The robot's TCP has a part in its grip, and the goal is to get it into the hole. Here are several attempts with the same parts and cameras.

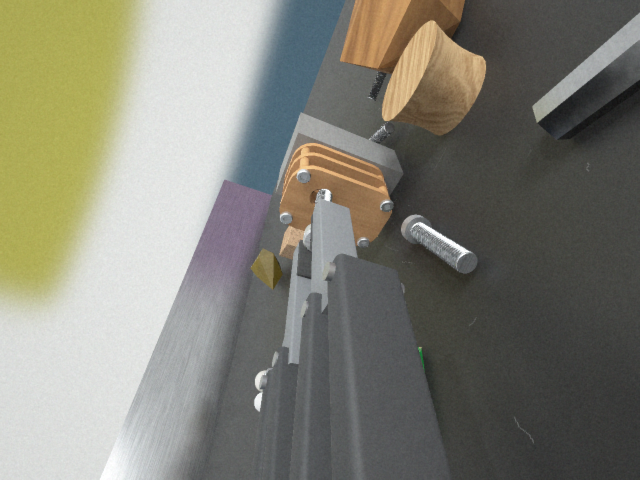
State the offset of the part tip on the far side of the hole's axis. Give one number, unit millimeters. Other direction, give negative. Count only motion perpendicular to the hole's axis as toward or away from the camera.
-2.1
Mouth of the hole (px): (320, 198)
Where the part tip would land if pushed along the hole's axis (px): (324, 194)
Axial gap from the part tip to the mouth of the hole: 0.7 mm

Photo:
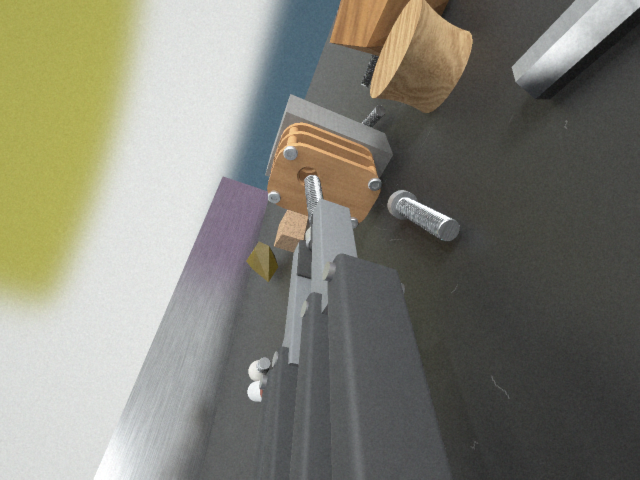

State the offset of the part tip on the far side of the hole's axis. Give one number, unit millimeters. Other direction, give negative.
-1.6

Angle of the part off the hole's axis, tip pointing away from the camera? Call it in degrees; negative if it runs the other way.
-5
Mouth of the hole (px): (308, 176)
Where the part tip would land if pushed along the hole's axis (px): (312, 174)
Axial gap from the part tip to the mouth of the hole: 7.0 mm

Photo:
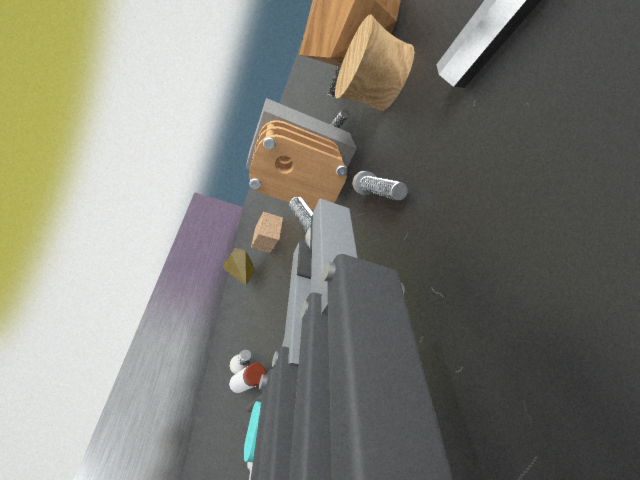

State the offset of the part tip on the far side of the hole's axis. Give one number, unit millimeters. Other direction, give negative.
4.5

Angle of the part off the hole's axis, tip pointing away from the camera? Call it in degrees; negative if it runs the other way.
9
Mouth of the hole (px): (284, 164)
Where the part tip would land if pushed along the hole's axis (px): (295, 171)
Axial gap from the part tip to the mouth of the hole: 38.2 mm
